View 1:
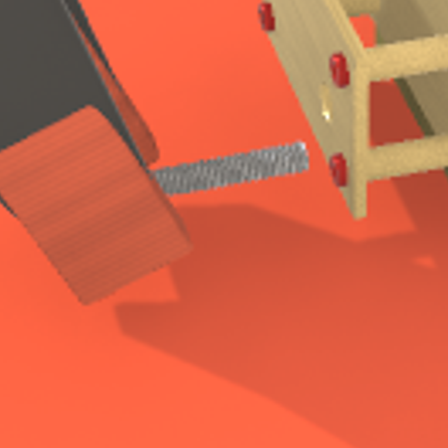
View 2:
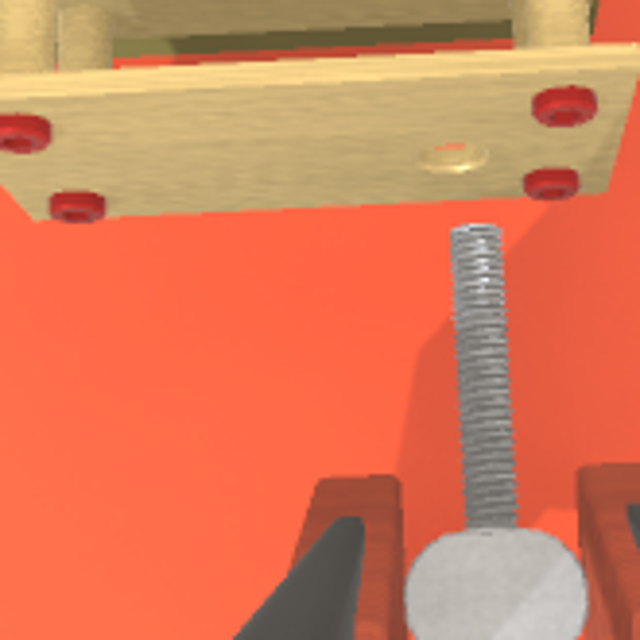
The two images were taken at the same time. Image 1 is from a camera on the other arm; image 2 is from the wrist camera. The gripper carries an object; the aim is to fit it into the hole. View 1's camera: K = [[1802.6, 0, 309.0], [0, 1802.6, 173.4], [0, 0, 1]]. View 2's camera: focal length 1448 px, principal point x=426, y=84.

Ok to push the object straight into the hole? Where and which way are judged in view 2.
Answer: No. Move the object 1.8 mm left and 8.1 mm toward the camera. Then push it straight in.
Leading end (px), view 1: x=304, y=156
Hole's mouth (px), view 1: x=327, y=103
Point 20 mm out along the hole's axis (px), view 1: x=200, y=125
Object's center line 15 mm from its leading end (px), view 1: x=211, y=173
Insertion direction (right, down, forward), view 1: [0.96, -0.18, 0.21]
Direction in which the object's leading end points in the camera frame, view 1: [0.96, -0.18, 0.20]
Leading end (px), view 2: x=475, y=230
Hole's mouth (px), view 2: x=451, y=158
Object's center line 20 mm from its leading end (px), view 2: x=487, y=452
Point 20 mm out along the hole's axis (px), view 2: x=463, y=386
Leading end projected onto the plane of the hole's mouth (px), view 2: x=472, y=187
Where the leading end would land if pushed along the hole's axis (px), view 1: x=330, y=151
